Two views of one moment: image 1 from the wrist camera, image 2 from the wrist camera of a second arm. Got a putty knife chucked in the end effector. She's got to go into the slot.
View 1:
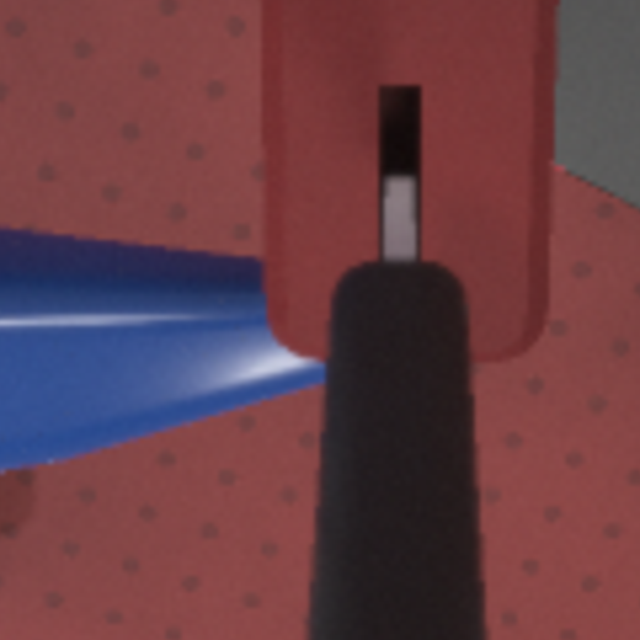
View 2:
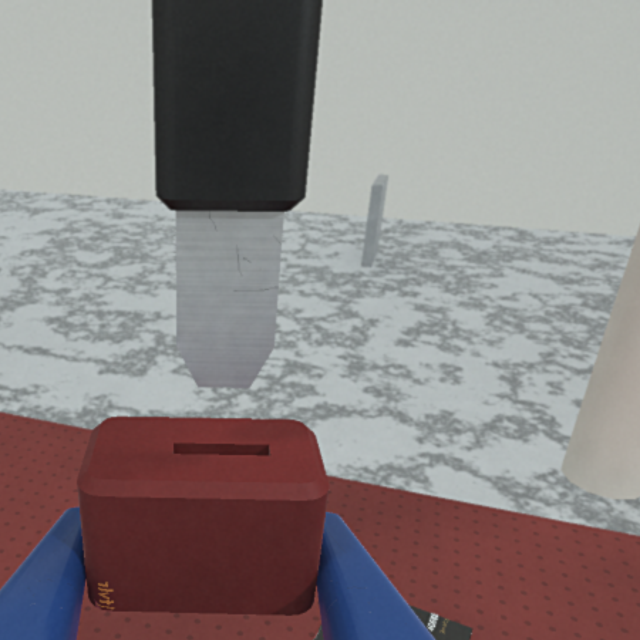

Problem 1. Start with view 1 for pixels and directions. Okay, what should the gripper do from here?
It's lined up and straight, so guide it straight in.
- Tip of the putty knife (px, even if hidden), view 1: (399, 235)
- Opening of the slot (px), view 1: (400, 181)
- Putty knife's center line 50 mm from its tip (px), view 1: (397, 515)
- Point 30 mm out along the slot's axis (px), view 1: (399, 314)
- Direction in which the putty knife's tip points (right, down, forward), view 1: [0.05, -0.42, 0.91]
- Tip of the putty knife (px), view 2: (223, 386)
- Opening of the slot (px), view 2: (221, 449)
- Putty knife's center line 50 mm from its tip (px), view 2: (234, 65)
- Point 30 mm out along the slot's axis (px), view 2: (226, 294)
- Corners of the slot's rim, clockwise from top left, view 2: (173, 442), (269, 444), (270, 455), (172, 453)
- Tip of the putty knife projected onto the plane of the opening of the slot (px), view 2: (221, 449)
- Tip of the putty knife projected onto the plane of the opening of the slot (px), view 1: (400, 181)
